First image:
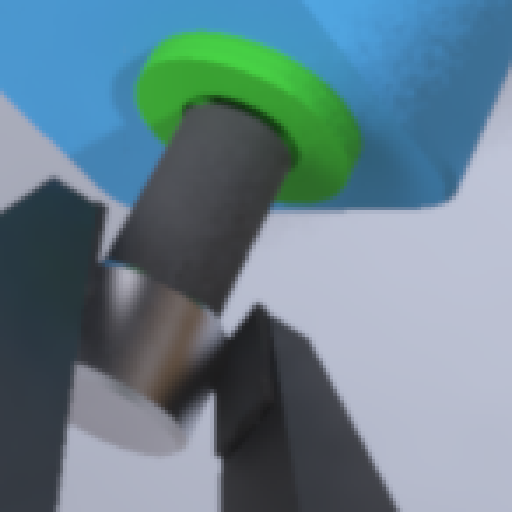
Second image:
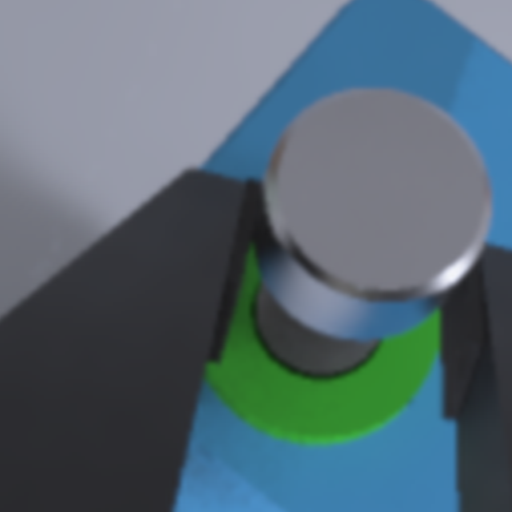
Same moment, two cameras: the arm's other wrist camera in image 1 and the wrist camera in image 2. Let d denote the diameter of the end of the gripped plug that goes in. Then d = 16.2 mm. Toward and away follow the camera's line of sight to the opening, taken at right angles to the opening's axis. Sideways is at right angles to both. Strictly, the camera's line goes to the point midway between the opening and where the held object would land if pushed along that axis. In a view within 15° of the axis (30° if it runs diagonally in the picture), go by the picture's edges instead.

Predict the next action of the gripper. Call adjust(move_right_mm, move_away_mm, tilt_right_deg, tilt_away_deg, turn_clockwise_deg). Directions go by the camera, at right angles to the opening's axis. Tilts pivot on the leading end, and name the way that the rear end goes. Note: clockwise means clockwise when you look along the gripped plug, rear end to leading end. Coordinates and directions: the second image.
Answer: adjust(0.0, 0.0, 0, 0, 0)
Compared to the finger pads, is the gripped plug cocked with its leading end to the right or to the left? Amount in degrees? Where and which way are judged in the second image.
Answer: 0°
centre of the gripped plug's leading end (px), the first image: [236, 141]
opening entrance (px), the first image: [240, 135]
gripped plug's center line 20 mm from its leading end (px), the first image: [171, 268]
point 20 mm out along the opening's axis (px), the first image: [176, 261]
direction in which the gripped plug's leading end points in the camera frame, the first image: [0.42, -0.83, 0.38]
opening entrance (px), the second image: [319, 313]
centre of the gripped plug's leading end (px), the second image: [320, 311]
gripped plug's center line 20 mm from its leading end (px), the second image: [347, 258]
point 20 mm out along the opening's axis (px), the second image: [345, 261]
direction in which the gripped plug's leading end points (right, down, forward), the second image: [-0.17, 0.32, 0.93]
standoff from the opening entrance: 1.1 mm
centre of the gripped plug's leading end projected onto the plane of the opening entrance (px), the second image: [319, 313]
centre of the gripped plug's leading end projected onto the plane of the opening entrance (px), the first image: [240, 135]
